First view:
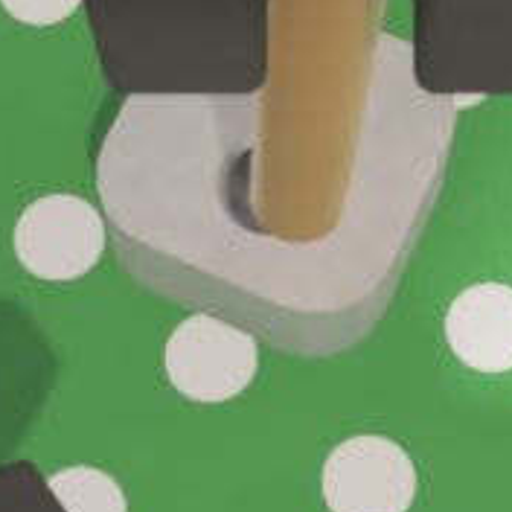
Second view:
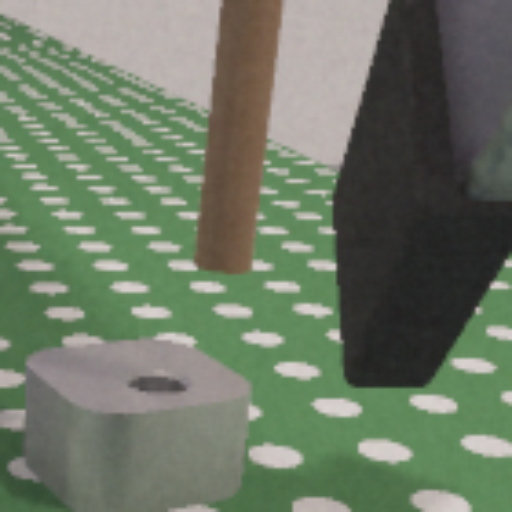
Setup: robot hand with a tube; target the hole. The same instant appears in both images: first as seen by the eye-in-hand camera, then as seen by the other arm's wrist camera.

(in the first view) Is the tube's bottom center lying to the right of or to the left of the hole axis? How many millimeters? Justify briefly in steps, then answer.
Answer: Bottom at [299, 196], hole at [270, 183]
Gap along the axis ≈ 21.5 mm
Pushed straight in, it lands at [298, 263]
Its miss has a component of 26.7 px right
Scale that way ≈ 9.41 px/mm
Offset = 26.7 / 9.41 = 2.8 mm
Answer: right, 2.8 mm
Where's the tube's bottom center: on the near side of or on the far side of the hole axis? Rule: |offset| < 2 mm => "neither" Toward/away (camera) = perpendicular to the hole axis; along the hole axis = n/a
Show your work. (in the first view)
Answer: The first view: bottom at [299, 196], hole at [270, 183]
The second view: bottom at [222, 266], hole at [157, 381]
Let g be the gap along the axis, d the offset away from the first view's camera, and s the offset to the right in the first view
s ≈ 2.8 mm
In the first view it looks -1.4 mm out along the axis: 0.33 g + 0.94 d - 0.02 s = -1.4
In the second view it looks 19.3 mm out along the axis: 0.94 g + 0.19 d + 0.29 s = 19.3
Solving: g = 21.5 mm, d = -9.0 mm
Answer: near side
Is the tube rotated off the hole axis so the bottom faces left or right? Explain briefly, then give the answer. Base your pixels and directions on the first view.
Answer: Bottom at [299, 196]
30 mm back along its center line: [313, 79]
If it were straight, that would be at [300, 78]
The difference has a component of 12.8 px right
At about 12.11 px/mm, that's 12.8 / 12.11 = 1.1 mm
Its tail end leans asin(1.1 / 30) = 2° that way, so its bottom points left
Answer: left
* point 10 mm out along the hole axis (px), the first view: [270, 150]
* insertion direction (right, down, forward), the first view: [-0.02, 0.36, 0.93]
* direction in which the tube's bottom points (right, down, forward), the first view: [-0.06, 0.36, 0.93]
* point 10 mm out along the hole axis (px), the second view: [162, 325]
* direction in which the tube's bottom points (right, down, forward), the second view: [-0.09, 0.94, 0.34]
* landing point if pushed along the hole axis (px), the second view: [210, 390]
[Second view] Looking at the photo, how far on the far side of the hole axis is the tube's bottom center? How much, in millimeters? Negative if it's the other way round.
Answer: -2.4
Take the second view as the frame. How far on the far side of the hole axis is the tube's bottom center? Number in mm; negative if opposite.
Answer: -2.4
